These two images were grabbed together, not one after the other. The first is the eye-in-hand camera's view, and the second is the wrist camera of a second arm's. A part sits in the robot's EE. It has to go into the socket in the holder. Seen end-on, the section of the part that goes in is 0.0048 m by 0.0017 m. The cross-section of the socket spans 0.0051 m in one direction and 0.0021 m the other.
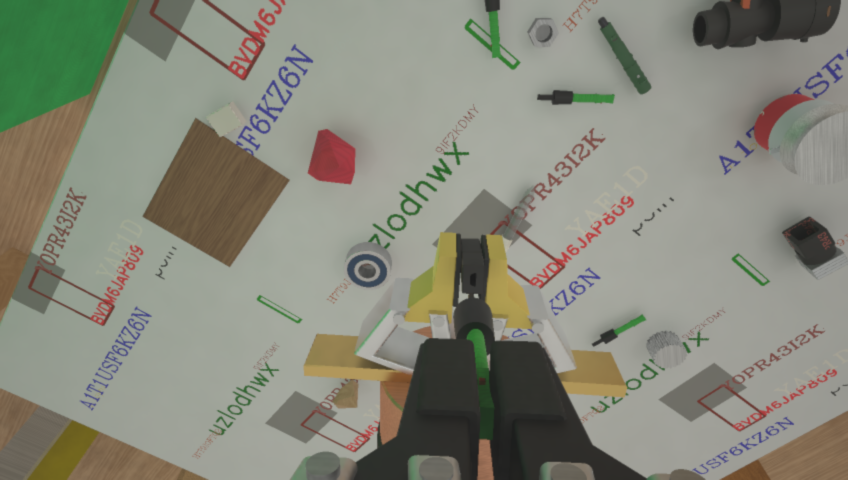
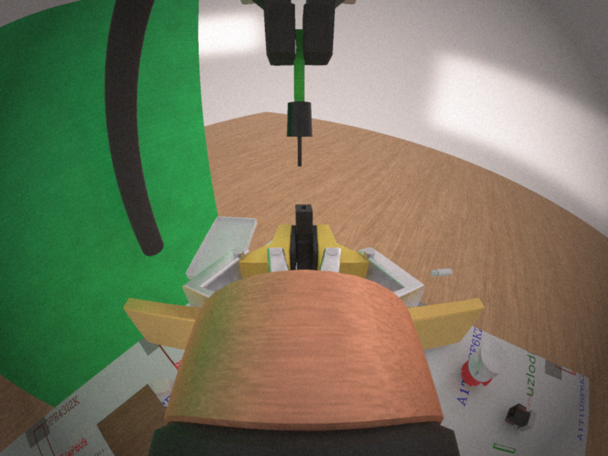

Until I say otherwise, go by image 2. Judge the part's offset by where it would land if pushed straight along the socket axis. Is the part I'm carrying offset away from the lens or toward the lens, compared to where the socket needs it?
It's offset away from the lens.

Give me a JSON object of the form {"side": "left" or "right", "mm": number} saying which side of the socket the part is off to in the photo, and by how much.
{"side": "left", "mm": 1.6}

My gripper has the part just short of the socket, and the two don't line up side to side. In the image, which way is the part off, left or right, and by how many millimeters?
Left, 1.6 mm

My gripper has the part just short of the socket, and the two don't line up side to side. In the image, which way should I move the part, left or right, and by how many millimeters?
Right, 1.6 mm
